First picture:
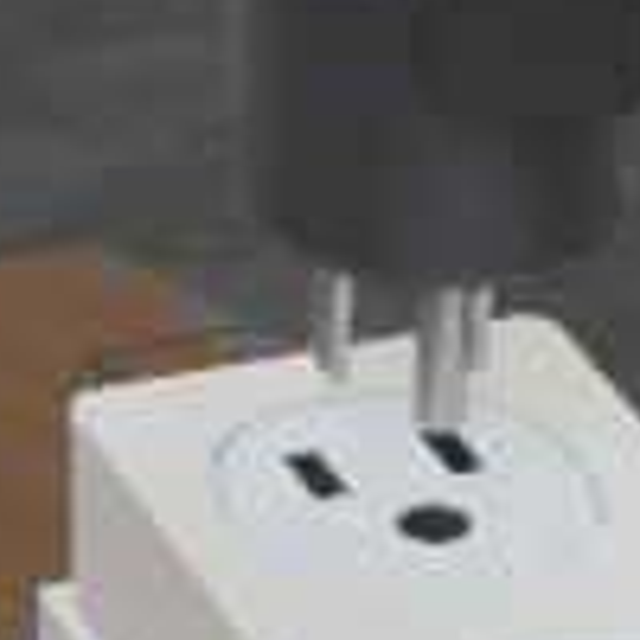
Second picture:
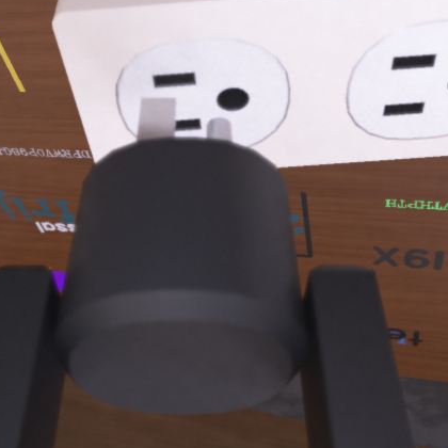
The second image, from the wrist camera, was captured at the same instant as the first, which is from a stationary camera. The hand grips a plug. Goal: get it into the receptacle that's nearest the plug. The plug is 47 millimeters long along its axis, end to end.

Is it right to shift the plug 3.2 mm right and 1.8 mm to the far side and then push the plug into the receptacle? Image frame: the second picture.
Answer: Not yet. Tilt the plug's tail end 2° to the far side, pivoting on its tip. Turn it 5° counterclockwise, as seen from its tail end. Then make that move, and slide it straight in.
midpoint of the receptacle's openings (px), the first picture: (407, 490)
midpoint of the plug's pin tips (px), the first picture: (416, 390)
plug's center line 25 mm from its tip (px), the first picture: (430, 121)
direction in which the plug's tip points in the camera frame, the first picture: [-0.10, 0.81, 0.58]
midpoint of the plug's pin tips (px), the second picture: (187, 124)
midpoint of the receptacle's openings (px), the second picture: (203, 101)
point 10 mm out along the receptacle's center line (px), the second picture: (204, 138)
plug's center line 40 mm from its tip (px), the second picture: (182, 325)
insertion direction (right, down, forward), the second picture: [-0.03, -0.69, 0.72]
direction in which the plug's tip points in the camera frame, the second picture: [0.00, -0.66, 0.75]
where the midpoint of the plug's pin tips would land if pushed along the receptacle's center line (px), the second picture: (187, 95)
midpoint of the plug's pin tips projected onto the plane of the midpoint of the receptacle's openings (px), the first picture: (414, 469)
